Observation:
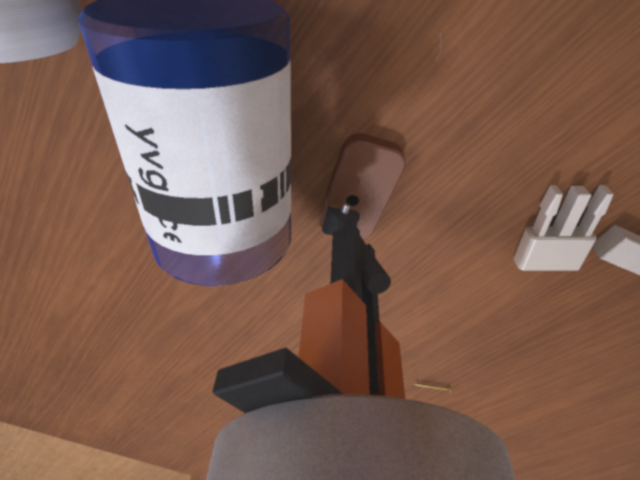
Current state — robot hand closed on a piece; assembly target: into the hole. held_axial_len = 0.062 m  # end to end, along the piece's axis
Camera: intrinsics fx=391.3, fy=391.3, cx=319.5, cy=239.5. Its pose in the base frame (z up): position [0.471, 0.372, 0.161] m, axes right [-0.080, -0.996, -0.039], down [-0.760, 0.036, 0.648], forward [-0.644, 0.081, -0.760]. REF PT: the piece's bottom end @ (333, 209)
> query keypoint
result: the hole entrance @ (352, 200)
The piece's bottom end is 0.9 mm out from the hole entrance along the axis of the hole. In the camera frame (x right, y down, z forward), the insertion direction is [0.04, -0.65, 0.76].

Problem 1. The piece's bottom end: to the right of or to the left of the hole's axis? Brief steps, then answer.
Tip at (333, 209), hole at (352, 200)
Gap along the axis ≈ 0.9 mm
Pushed straight in, it lands at (333, 208)
Its miss has a component of 19.5 px to the left
Scale that way ≈ 2.1 px/mm
Offset = 19.5 / 2.1 = 9.3 mm
Final answer: Left
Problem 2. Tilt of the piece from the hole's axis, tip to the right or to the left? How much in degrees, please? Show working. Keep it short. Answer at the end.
Tip at (333, 209)
50 mm back along its center line: (368, 265)
If it were straight, that would be at (331, 287)
The difference has a component of 36.8 px to the right
At about 2.66 px/mm, that's 36.8 / 2.66 = 13.8 mm
Its back end leans asin(13.8 / 50) = 16° that way, so its tip points to the left
Final answer: Left, 16°
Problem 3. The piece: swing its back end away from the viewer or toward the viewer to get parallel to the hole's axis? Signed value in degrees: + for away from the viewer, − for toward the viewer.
10
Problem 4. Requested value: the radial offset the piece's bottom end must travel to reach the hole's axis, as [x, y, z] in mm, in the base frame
[4.2, -9.4, 0.0]
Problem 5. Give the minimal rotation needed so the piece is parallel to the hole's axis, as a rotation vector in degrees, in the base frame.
[-16, -10, 0]
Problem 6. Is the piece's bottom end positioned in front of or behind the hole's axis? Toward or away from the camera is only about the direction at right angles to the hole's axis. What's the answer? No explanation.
Behind
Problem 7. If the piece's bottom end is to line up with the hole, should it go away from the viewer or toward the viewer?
Toward
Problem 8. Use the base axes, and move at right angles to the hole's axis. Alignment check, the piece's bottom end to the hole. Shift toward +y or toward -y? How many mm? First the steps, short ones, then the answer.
Move to the right ≈ 9.3 mm, along [-0.03, -1.00, 0.00]
Move away from the viewer ≈ -4.5 mm, along [-1.00, 0.03, 0.00]
y: 9.3 × -1.0 + -4.5 × 0.03 = -9.4 mm
Final answer: -y, 9.4 mm
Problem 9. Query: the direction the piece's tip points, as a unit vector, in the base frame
[-0.16, 0.28, -0.95]
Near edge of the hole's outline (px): (352, 195)
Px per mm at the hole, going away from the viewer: 1.7
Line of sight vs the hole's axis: 35°
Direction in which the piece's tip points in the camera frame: [-0.23, -0.48, 0.85]
